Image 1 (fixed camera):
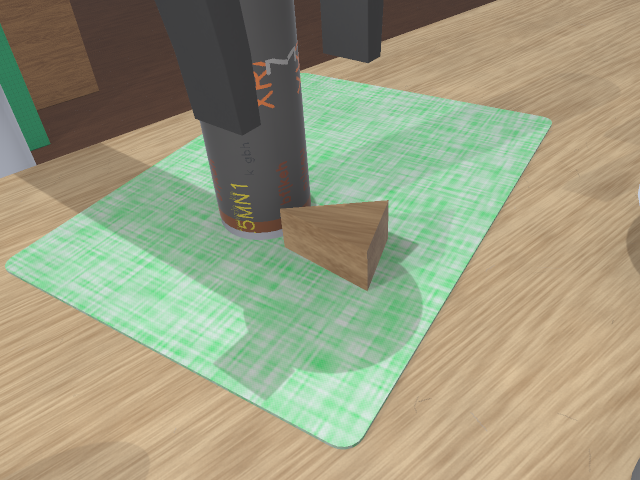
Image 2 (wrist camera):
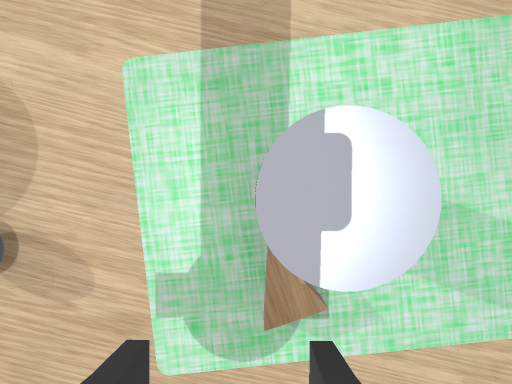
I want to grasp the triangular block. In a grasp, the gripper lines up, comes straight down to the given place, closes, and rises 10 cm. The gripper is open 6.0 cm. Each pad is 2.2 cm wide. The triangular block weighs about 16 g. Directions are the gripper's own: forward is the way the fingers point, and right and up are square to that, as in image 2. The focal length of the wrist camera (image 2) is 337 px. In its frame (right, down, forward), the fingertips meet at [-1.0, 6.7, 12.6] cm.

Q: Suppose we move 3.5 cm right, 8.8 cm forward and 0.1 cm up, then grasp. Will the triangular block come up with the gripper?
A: Yes.

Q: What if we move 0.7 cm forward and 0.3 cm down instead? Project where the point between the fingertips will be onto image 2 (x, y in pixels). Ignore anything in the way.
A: [230, 367]

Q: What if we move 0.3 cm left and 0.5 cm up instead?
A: [221, 355]

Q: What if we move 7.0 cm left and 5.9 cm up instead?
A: [41, 211]

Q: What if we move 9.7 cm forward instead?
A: [241, 289]

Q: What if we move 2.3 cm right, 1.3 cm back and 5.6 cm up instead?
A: [294, 225]
